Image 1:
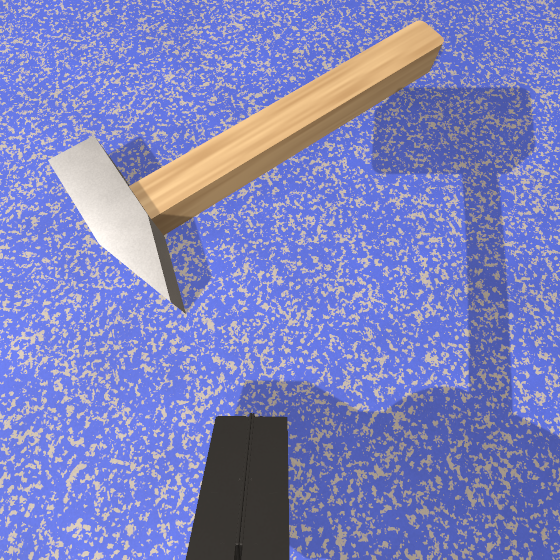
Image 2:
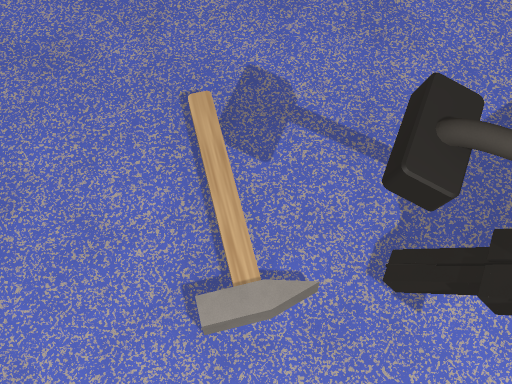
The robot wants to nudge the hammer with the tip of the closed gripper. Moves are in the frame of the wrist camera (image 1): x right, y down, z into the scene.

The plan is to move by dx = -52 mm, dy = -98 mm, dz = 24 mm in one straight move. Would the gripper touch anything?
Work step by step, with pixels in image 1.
Path of the gripper's tip: [252, 428] to [138, 183]
Height above the table: 10 mm to 16 mm
After 46 mm, a finger hits the hammer at [172, 302].
Answer: Yes
